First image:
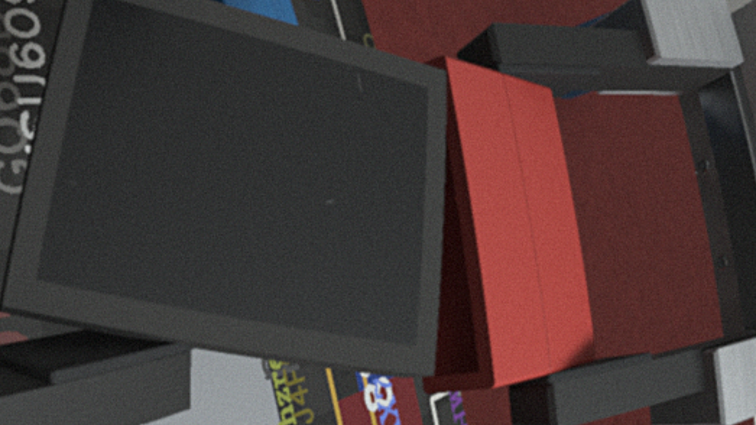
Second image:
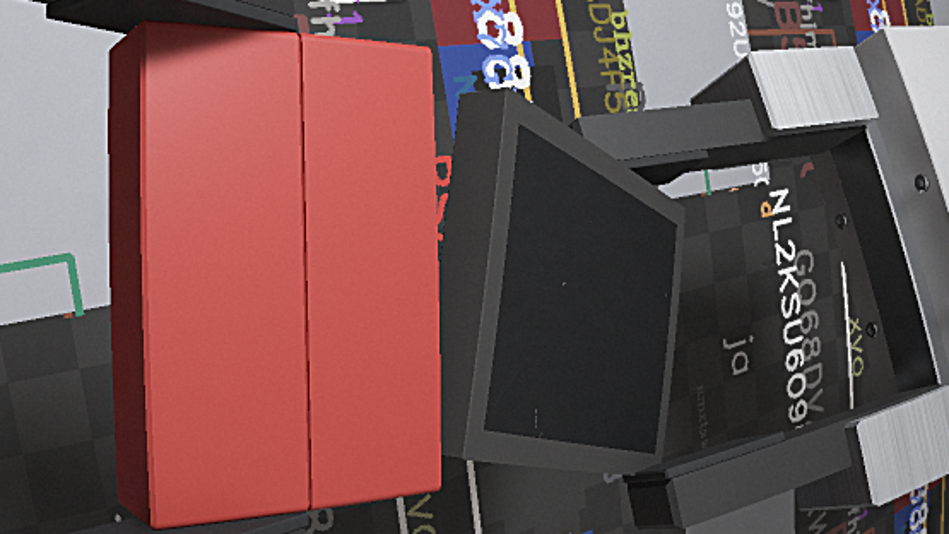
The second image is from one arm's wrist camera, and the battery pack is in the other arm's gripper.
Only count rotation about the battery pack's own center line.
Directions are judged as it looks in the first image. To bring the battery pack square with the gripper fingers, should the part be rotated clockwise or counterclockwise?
Clockwise

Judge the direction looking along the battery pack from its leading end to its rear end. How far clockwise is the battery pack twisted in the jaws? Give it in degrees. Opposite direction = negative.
+17

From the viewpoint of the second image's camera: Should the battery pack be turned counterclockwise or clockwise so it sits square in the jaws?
Counterclockwise

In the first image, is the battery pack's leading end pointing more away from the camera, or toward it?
Away

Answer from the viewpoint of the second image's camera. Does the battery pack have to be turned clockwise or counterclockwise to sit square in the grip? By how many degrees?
Counterclockwise, 17 deg
